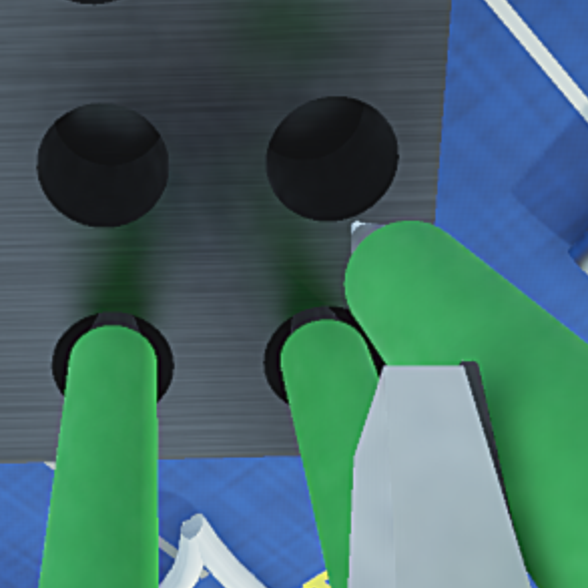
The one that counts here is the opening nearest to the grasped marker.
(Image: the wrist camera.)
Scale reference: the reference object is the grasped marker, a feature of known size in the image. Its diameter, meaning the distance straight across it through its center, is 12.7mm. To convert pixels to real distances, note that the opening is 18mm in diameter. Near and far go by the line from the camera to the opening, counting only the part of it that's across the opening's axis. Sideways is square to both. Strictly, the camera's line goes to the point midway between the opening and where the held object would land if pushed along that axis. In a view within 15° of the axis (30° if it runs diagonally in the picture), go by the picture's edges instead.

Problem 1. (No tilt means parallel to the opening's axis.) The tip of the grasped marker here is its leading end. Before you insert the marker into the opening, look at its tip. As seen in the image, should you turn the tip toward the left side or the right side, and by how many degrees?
The right side, 5.4 degrees
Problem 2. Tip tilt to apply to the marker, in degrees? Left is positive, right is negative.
-5.4°
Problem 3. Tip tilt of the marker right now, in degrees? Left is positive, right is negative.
+5.4°
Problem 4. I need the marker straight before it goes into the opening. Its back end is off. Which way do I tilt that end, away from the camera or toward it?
Away from the camera.
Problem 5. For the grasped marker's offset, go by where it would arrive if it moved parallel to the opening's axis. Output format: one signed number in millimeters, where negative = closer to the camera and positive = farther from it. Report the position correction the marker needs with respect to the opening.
-4.1
